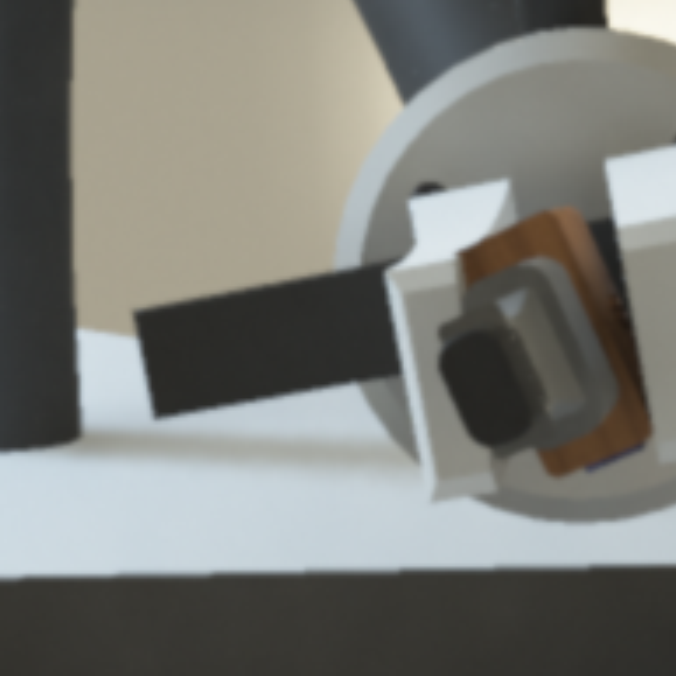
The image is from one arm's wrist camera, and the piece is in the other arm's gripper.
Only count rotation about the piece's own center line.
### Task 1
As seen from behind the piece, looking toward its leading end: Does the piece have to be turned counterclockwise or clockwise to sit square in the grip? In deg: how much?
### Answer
Counterclockwise, 14 degrees
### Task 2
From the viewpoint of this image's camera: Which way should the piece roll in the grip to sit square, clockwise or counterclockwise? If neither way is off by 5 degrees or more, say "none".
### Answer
Clockwise
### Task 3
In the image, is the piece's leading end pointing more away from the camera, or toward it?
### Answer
Toward
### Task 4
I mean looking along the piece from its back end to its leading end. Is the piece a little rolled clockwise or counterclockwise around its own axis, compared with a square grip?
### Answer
Clockwise
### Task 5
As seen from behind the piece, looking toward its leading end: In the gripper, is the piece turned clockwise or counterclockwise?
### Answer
Clockwise
